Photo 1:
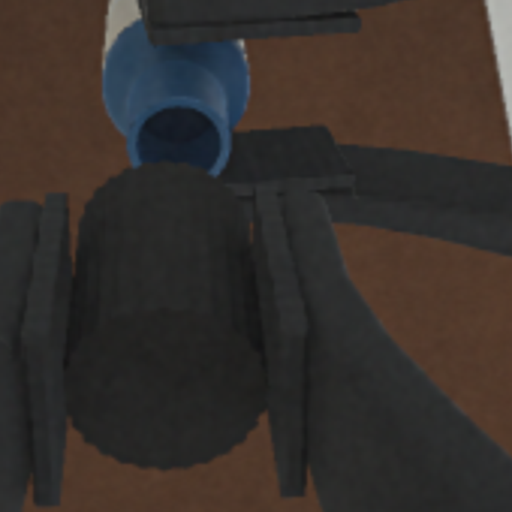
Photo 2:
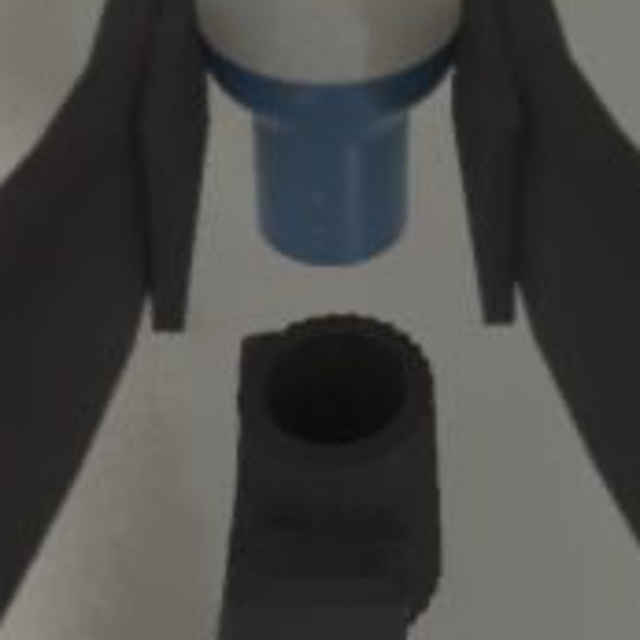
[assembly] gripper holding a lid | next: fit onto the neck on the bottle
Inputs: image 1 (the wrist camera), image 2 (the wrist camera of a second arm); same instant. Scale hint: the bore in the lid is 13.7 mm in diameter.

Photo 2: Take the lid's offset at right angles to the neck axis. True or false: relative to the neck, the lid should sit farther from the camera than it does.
False
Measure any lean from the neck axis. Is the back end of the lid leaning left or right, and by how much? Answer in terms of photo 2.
Right, 3°
